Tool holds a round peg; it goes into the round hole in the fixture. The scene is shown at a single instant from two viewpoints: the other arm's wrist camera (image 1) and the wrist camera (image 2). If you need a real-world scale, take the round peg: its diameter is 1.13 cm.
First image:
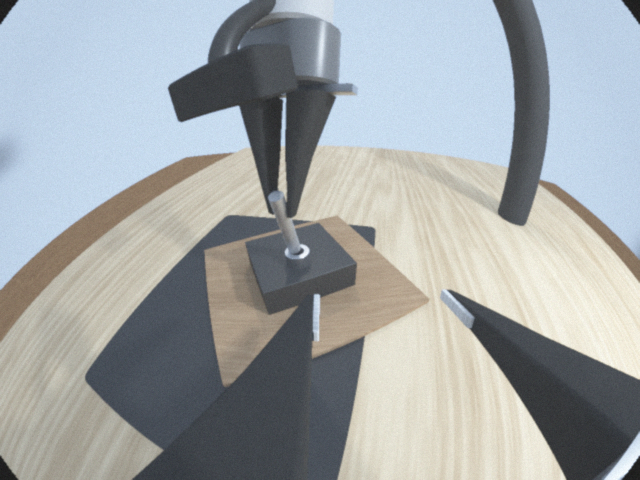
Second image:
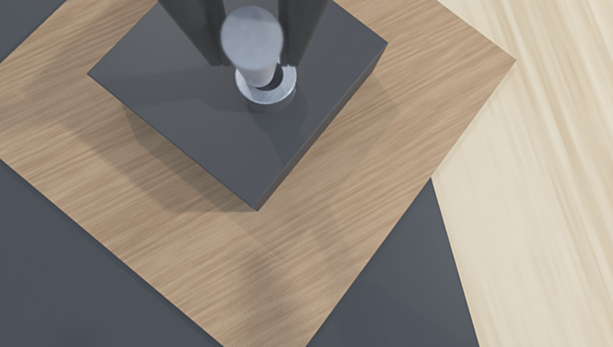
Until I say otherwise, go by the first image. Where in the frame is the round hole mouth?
(297, 251)
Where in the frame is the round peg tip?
(294, 248)
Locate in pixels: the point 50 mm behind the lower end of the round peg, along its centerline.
(280, 209)
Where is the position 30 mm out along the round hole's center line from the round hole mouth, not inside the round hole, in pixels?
(294, 221)
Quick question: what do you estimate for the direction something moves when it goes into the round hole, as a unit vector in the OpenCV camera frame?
[0.03, 0.83, 0.55]
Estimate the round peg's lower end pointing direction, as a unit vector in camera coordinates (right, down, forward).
[0.12, 0.60, 0.79]
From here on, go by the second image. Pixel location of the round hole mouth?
(265, 74)
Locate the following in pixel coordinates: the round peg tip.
(257, 71)
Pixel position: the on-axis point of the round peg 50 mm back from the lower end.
(254, 49)
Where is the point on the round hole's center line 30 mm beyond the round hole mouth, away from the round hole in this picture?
(260, 28)
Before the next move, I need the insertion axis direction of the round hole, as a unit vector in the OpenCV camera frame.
[-0.06, 0.15, 0.99]
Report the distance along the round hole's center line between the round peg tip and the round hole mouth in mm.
2.1 mm
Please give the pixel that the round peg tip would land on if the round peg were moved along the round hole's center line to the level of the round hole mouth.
(258, 73)
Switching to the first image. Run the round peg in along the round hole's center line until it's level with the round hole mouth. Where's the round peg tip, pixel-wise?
(294, 250)
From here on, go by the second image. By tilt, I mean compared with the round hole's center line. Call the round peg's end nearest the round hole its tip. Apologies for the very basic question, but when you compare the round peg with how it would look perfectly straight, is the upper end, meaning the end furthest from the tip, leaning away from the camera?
No
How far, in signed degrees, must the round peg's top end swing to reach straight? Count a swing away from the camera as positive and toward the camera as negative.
+20°
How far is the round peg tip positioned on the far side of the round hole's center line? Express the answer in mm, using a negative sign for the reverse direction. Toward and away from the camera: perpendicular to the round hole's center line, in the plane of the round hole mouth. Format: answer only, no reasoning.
0.7
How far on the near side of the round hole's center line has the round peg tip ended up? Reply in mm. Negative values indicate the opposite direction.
-0.7
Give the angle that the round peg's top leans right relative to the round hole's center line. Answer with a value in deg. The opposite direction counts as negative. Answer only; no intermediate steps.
0
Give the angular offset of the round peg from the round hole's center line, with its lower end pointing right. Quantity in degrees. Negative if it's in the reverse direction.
0
